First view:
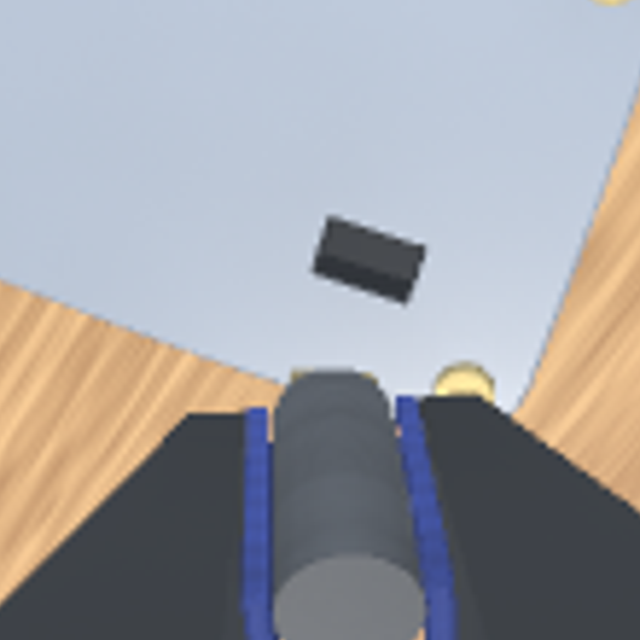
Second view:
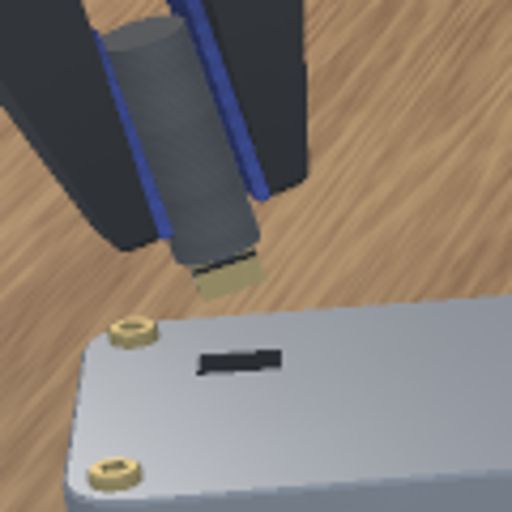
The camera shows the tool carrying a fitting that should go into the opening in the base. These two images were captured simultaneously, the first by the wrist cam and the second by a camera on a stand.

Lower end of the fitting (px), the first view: x=330, y=390
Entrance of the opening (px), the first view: x=368, y=260
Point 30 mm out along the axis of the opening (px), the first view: x=307, y=412
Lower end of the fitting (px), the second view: x=232, y=286
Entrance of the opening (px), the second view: x=239, y=361
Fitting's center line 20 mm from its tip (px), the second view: x=173, y=124
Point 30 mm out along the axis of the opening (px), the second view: x=207, y=105
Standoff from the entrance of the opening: 4.7 mm
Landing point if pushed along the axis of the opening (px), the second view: x=237, y=325
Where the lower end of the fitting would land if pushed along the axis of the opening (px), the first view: x=339, y=368

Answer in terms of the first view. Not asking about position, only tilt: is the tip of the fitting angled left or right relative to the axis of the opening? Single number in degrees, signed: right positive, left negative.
-12

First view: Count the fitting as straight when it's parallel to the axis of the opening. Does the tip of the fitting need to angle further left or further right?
Further right

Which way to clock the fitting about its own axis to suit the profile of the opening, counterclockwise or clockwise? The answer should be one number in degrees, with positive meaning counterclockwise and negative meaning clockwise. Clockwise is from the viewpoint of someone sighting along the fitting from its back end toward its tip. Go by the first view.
-11

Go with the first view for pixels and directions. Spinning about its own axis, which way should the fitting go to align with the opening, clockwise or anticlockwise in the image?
It should go clockwise.

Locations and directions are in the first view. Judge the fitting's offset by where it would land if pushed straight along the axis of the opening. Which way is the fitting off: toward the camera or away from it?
Away from the camera, 10.6 mm.

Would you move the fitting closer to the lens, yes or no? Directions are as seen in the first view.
Yes
